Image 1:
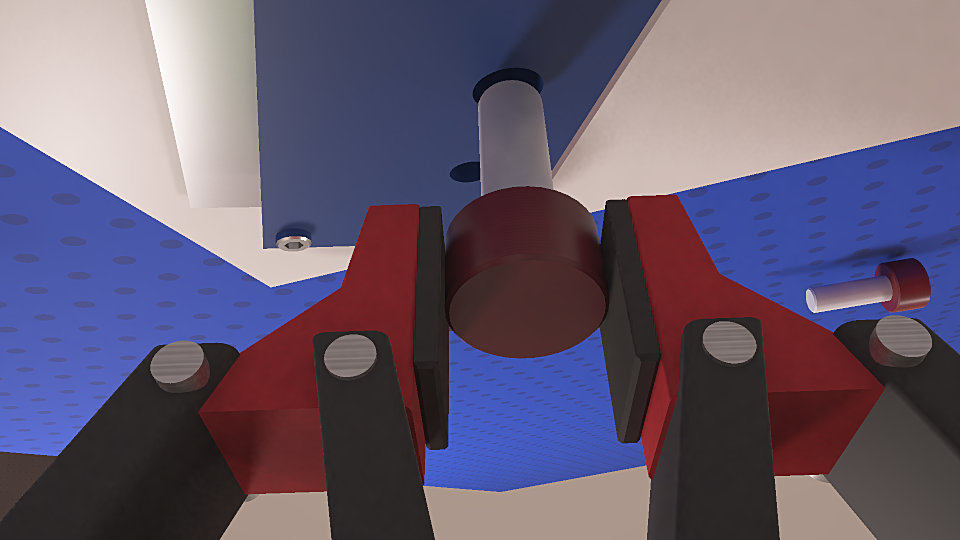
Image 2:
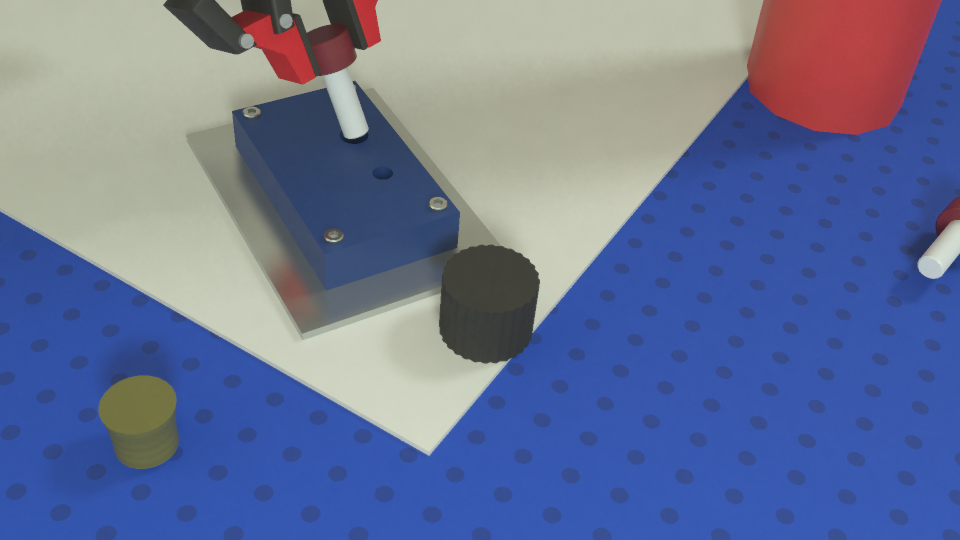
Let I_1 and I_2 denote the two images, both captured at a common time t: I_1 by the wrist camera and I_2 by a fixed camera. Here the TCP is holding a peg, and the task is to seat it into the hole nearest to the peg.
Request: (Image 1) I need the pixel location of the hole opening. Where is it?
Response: (508, 89)

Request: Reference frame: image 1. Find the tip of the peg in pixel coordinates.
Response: (510, 105)

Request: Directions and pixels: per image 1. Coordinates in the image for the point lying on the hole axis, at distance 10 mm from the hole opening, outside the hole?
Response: (519, 151)

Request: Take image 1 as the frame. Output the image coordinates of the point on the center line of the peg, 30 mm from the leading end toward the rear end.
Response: (522, 260)

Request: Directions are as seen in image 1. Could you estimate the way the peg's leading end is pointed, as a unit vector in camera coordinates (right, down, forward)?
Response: [-0.02, -0.74, 0.67]

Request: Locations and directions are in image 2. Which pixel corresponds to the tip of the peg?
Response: (356, 133)

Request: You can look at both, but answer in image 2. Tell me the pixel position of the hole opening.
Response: (354, 135)

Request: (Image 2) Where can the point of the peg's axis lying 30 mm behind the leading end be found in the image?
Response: (329, 55)

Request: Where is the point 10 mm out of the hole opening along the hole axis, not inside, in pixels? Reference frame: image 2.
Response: (353, 112)

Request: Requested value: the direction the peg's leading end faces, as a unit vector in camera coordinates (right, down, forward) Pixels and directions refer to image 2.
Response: [0.25, 0.81, 0.53]

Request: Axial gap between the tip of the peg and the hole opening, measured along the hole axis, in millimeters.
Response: 2 mm

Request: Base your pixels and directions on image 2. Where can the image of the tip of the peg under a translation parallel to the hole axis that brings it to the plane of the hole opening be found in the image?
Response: (356, 137)

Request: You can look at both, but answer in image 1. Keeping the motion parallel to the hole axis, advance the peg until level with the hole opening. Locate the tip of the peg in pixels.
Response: (508, 95)

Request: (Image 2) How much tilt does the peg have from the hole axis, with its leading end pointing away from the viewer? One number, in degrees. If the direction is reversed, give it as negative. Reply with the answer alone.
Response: -13

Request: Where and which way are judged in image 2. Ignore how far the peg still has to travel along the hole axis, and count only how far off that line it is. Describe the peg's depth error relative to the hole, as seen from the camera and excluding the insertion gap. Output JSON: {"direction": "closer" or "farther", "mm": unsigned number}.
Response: {"direction": "closer", "mm": 1}

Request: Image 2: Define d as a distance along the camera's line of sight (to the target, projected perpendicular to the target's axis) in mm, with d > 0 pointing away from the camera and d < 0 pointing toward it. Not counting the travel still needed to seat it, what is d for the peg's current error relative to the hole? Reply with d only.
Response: -1
